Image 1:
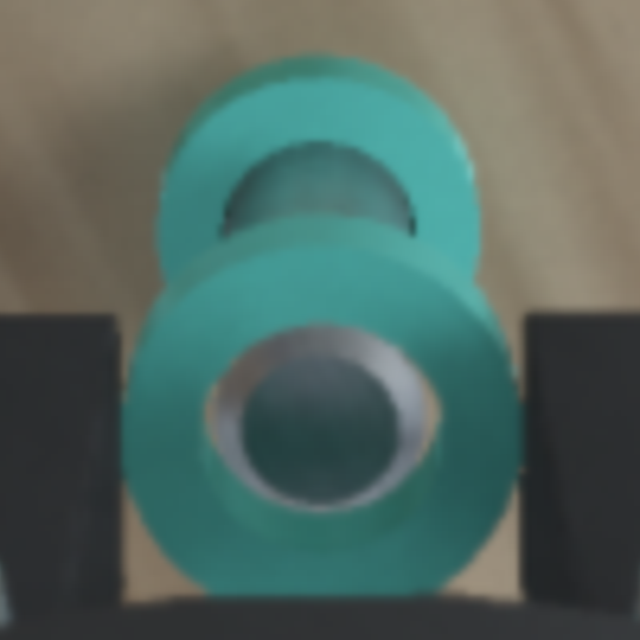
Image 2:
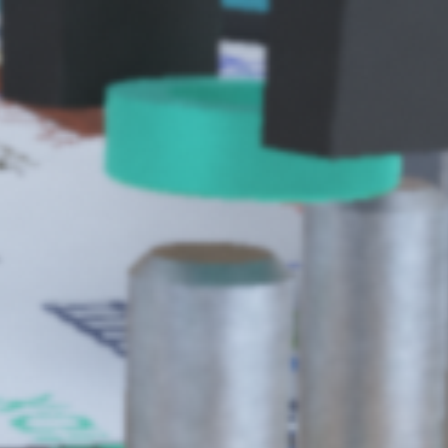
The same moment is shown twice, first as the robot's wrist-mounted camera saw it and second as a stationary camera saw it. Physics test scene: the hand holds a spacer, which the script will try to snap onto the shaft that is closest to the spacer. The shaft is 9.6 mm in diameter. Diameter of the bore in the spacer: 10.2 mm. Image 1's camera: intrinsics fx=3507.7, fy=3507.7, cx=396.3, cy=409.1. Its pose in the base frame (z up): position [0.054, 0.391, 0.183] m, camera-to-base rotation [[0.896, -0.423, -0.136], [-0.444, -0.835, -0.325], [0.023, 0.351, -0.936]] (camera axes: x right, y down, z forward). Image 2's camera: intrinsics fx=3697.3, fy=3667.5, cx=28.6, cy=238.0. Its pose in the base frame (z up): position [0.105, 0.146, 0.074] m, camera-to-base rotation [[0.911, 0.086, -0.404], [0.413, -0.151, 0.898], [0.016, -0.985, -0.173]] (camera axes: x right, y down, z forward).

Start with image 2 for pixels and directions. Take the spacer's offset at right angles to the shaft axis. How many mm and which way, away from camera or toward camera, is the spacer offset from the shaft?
2 mm away from the camera.

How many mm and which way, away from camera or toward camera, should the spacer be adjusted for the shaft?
2 mm toward the camera.

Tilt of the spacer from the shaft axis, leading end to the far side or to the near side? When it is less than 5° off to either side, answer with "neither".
neither

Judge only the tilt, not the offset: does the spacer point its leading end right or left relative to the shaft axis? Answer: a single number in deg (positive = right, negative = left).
-1

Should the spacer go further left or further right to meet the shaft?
left

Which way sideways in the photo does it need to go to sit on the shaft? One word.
left

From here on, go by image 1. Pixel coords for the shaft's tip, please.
(320, 430)

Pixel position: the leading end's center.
(321, 400)

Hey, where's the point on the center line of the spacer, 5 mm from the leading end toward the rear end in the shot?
(321, 439)

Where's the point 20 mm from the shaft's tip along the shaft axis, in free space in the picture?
(322, 611)

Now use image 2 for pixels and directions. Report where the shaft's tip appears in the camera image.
(211, 252)

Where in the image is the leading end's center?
(250, 180)

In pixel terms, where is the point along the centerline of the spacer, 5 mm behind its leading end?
(254, 95)

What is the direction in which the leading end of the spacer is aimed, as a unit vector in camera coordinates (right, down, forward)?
[-0.04, 0.99, 0.16]

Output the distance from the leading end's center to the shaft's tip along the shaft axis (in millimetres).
4

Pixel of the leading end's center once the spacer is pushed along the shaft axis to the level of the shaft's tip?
(249, 247)

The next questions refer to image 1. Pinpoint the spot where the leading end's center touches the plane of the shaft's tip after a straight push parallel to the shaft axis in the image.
(321, 369)
